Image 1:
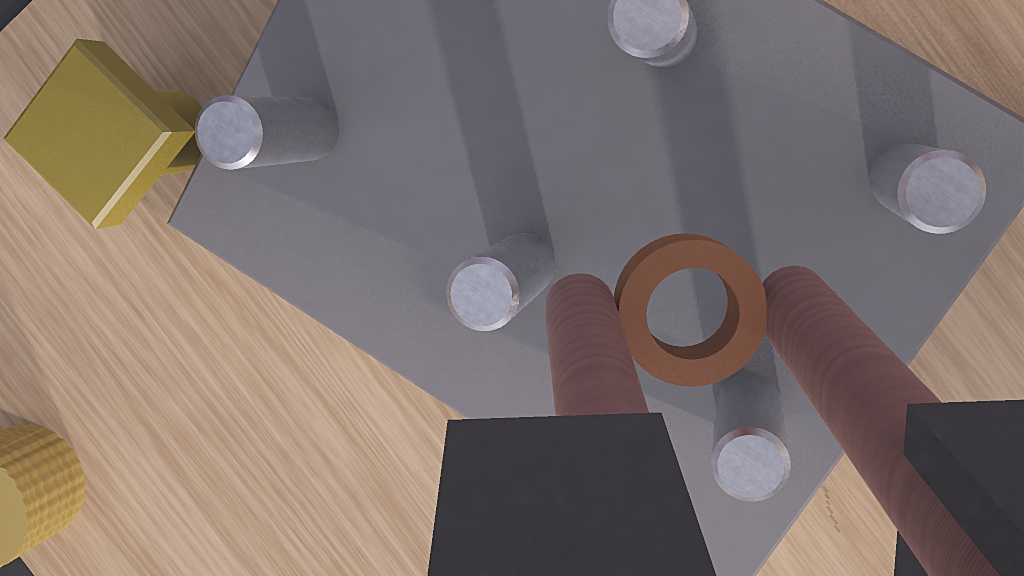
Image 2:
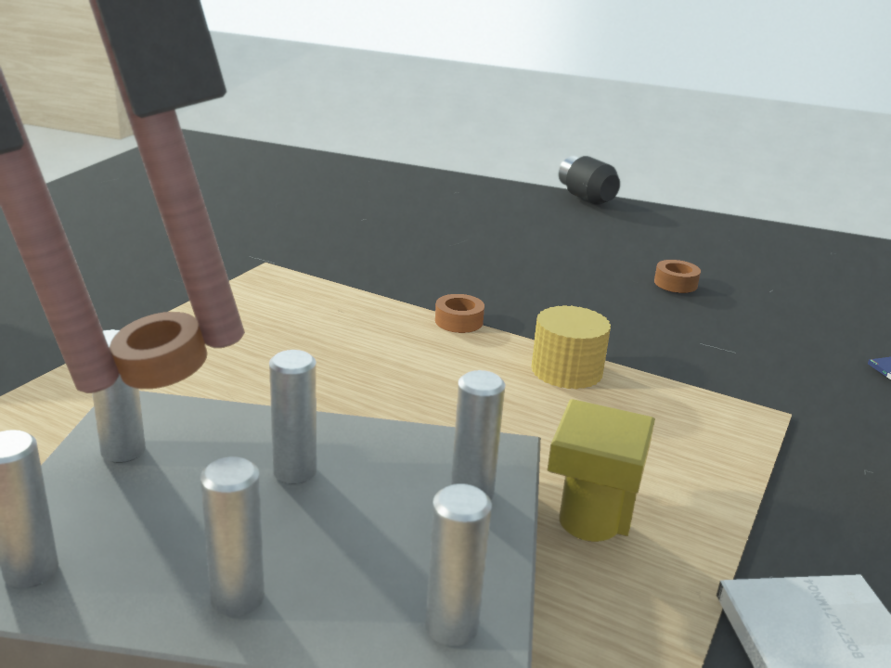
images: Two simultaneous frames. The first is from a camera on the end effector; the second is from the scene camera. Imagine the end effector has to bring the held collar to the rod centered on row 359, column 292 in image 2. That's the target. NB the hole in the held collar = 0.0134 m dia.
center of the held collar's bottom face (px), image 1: (683, 303)
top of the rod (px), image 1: (481, 295)
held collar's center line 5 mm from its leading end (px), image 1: (688, 309)
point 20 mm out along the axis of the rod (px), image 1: (448, 318)
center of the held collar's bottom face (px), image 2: (164, 364)
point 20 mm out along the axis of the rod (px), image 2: (291, 290)
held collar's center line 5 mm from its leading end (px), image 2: (158, 347)
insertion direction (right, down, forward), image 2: [-0.06, 0.89, 0.46]
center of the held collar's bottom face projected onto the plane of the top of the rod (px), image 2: (166, 379)
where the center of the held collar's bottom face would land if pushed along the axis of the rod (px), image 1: (684, 298)
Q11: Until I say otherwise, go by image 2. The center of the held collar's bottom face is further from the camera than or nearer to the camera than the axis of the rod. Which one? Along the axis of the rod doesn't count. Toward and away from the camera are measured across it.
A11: nearer
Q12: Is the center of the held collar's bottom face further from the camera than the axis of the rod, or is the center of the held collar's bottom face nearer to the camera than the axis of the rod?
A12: nearer
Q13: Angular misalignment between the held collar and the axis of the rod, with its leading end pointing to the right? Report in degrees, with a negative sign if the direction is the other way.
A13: 12
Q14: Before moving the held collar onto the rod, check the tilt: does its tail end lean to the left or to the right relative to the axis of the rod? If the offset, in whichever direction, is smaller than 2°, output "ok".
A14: left
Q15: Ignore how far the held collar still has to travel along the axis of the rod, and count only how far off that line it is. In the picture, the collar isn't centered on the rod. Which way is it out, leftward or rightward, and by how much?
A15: Leftward, 31.9 mm
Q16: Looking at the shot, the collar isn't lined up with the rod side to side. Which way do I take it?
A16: Right
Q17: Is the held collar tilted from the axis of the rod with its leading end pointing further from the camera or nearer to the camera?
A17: further
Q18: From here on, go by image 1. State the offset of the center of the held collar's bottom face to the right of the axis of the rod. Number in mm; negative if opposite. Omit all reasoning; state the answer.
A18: 32.5
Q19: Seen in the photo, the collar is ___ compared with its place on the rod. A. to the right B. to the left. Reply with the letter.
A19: A
